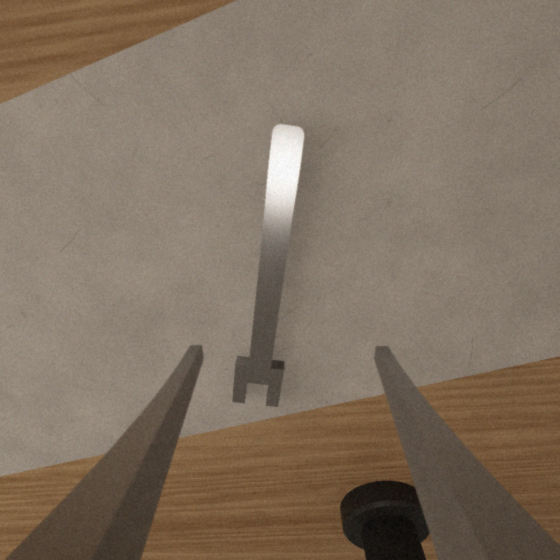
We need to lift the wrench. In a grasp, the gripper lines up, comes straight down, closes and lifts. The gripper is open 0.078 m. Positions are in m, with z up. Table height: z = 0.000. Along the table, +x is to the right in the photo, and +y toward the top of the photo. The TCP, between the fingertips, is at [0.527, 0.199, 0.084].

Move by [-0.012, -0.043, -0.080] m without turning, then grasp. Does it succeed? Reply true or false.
true
